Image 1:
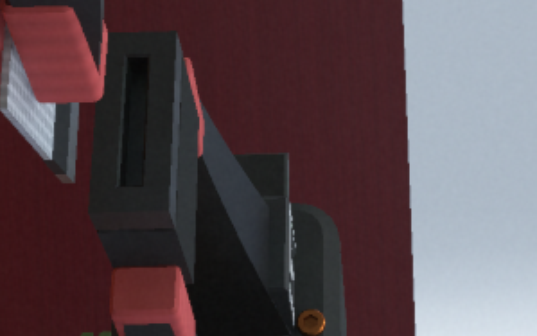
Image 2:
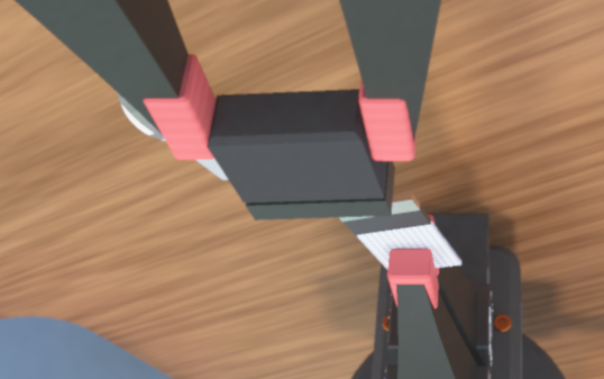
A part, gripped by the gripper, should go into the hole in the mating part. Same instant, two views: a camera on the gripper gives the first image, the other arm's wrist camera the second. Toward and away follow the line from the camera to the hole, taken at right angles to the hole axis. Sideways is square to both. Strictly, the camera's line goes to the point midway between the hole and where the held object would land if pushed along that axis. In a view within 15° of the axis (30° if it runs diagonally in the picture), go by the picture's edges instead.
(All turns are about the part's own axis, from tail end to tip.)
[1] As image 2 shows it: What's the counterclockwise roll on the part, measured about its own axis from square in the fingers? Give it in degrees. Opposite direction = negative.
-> 1
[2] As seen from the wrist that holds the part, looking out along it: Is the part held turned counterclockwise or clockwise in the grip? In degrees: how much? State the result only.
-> Clockwise, 1°
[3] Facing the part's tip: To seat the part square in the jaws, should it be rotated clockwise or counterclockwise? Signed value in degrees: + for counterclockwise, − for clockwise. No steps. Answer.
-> -1
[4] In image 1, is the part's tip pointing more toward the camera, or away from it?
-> Away
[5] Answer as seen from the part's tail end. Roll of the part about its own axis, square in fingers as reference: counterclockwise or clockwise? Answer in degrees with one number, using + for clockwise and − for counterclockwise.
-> 1
